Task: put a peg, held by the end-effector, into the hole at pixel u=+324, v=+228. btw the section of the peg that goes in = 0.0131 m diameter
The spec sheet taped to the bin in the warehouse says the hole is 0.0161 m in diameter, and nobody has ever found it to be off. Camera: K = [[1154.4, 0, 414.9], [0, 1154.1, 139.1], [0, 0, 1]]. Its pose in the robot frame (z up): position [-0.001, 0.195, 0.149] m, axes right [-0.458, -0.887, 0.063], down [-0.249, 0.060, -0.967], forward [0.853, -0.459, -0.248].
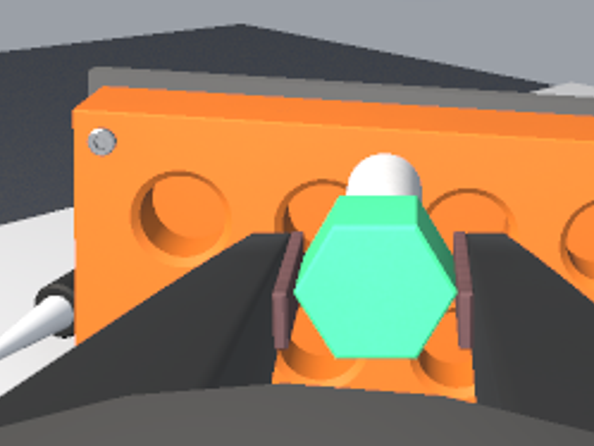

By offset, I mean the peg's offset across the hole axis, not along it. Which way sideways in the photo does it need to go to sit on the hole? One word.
left
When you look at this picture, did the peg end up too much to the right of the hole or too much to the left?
right
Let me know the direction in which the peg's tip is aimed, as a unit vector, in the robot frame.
[0.89, -0.46, 0.00]
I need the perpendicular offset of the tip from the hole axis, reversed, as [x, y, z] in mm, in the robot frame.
[5.0, 9.7, -11.1]
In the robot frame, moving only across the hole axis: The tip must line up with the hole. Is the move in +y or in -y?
+y
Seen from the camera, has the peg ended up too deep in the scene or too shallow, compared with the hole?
Too shallow
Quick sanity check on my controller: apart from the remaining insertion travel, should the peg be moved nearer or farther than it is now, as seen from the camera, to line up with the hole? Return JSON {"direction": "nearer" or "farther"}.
{"direction": "farther"}
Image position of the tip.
(384, 189)
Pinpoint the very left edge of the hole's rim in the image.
(282, 221)
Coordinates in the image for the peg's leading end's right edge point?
(421, 195)
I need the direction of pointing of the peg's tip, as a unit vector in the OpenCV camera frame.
[0.00, -0.25, 0.97]
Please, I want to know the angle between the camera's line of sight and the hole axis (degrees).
19
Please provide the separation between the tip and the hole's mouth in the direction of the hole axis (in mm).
9.6
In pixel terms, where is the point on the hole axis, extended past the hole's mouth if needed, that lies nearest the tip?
(320, 245)
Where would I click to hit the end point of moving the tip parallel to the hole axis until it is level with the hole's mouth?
(386, 174)
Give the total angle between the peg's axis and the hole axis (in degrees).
0
